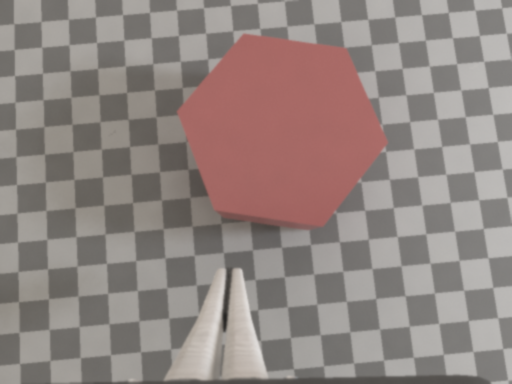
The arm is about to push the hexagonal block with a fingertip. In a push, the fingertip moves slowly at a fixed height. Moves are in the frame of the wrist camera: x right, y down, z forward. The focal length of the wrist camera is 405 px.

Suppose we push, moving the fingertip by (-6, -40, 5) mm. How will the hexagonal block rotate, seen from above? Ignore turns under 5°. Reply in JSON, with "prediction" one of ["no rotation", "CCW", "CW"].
{"prediction": "CW"}

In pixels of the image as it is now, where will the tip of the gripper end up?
(216, 170)

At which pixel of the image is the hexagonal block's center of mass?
(278, 141)

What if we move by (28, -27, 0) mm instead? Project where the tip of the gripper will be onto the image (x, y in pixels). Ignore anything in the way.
(304, 204)

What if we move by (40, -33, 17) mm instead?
(327, 190)

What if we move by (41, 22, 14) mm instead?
(330, 322)
